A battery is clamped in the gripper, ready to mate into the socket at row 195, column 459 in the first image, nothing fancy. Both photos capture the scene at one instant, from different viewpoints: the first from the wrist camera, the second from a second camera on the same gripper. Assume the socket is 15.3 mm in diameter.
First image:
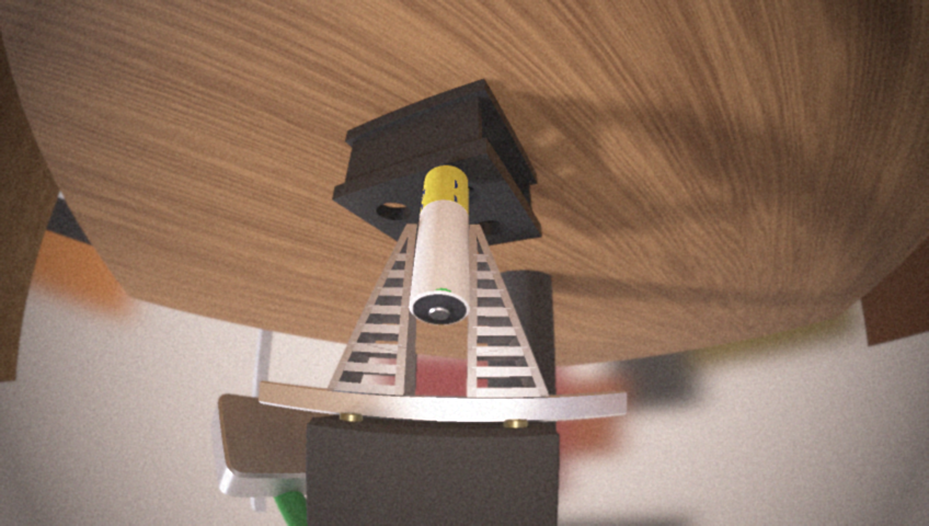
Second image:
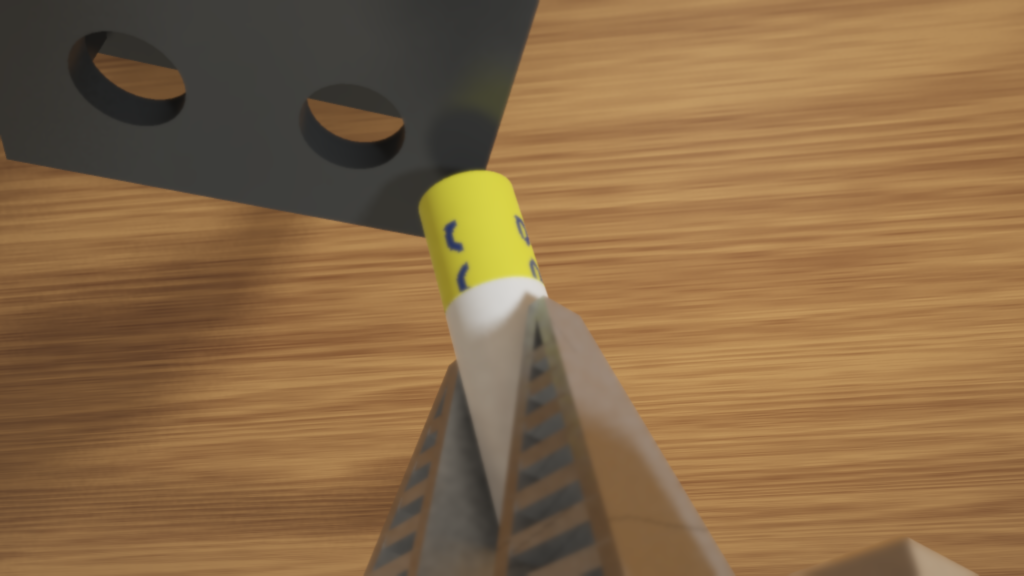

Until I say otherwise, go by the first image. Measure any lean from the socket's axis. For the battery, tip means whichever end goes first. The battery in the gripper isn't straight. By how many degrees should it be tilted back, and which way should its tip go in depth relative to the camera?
21°, tip toward the camera

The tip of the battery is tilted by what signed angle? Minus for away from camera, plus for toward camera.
-21°

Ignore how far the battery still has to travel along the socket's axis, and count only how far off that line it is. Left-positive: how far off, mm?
5.0 mm

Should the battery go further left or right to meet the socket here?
right

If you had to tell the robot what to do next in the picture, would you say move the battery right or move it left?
I'd say move it right.

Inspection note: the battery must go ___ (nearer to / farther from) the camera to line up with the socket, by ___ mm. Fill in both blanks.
Farther from, 17.7 mm

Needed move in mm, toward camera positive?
-17.7 mm
